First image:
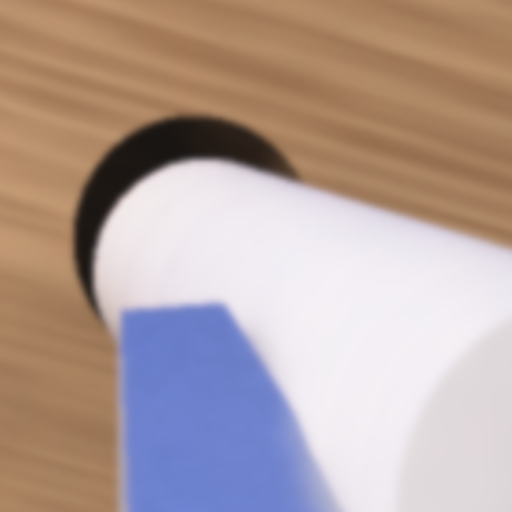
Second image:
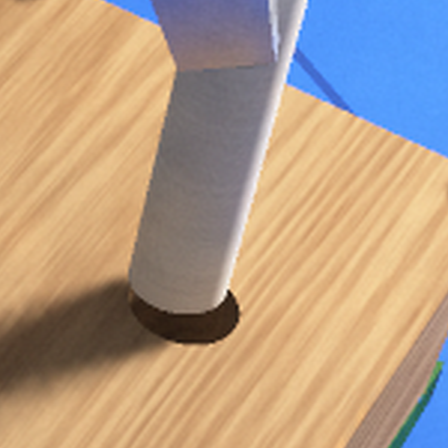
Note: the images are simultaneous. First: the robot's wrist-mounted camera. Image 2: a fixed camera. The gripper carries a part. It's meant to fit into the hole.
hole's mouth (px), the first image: (195, 240)
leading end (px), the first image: (207, 274)
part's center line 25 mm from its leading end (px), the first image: (286, 321)
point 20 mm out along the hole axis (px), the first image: (263, 259)
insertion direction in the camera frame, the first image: [-0.10, 0.12, 0.99]
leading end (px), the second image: (177, 280)
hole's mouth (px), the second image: (184, 305)
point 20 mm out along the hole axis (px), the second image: (214, 206)
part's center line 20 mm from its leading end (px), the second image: (204, 175)
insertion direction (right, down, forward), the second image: [-0.12, 0.62, 0.77]
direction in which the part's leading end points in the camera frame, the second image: [-0.09, 0.66, 0.75]
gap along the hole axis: 4.3 mm
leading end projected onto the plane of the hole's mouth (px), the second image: (171, 301)
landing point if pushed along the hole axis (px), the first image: (194, 270)
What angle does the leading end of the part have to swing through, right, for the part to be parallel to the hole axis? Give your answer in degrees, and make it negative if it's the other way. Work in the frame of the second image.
-2
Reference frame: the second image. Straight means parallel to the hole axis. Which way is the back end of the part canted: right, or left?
It's canted left.
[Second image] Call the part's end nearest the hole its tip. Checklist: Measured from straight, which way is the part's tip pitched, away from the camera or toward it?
The tip is pitched 2° toward the camera.
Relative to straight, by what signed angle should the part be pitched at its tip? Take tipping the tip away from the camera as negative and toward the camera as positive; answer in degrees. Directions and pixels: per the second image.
-2°
